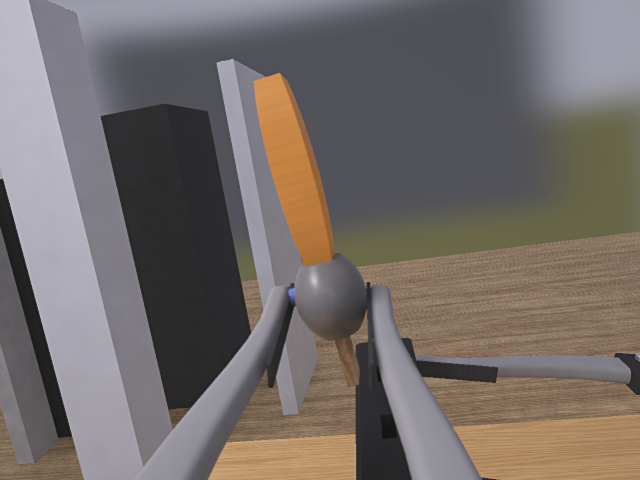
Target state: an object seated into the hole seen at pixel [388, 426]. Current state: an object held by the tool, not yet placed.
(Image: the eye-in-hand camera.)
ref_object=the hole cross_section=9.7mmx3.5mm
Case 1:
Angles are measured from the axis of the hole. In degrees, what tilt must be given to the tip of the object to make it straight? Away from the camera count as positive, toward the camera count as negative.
+7°
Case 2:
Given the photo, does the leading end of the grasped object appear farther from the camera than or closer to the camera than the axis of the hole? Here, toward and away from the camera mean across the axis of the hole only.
Farther
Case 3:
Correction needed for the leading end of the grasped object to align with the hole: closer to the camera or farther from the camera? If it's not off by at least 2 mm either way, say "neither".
Closer
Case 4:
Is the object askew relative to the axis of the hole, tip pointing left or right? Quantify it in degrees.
Right, 7°
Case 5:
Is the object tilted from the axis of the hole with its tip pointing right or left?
Right
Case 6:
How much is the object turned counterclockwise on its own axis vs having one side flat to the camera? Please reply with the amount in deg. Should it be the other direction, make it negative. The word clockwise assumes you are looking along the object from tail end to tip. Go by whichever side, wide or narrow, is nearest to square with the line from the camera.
-9
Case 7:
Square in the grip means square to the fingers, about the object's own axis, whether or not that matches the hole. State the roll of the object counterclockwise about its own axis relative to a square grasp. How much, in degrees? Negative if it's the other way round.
-1
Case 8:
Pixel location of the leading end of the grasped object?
(354, 378)
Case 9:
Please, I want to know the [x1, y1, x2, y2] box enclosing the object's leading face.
[348, 371, 359, 387]
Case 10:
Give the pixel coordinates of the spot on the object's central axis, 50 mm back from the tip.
(301, 191)
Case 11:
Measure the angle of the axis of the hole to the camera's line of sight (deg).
55°
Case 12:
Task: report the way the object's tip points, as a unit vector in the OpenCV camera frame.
[0.27, 0.96, 0.11]
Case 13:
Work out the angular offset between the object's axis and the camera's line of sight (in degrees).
67°
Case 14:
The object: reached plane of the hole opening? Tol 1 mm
No
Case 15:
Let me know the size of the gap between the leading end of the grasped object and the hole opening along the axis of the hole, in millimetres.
10.5 mm
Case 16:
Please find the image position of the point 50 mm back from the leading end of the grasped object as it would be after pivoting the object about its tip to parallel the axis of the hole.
(324, 188)
